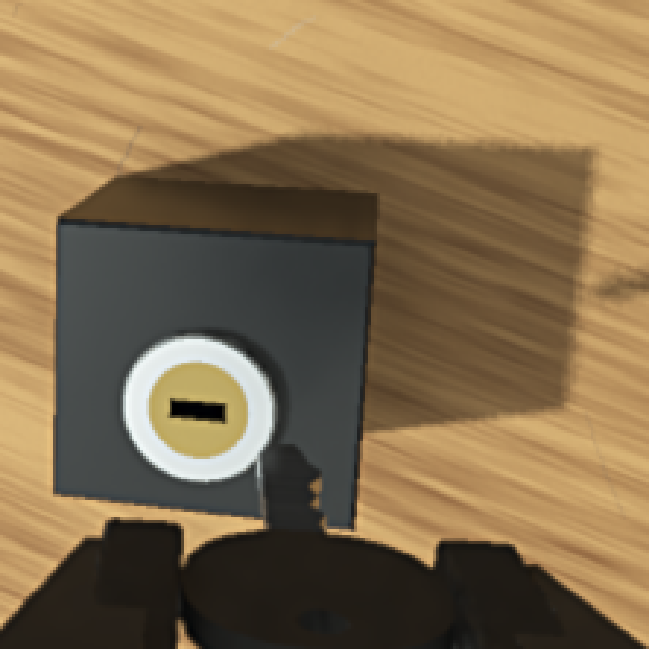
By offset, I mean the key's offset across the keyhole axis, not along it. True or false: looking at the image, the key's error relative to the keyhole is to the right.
True
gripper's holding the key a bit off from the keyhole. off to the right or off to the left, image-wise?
to the right
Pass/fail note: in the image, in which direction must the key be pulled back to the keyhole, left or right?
Left
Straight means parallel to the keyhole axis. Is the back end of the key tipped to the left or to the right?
right
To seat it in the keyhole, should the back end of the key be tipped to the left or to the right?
left
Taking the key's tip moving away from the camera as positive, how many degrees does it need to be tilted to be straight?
-5°
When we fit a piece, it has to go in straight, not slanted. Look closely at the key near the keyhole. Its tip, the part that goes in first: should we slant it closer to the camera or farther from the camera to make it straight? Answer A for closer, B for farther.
A
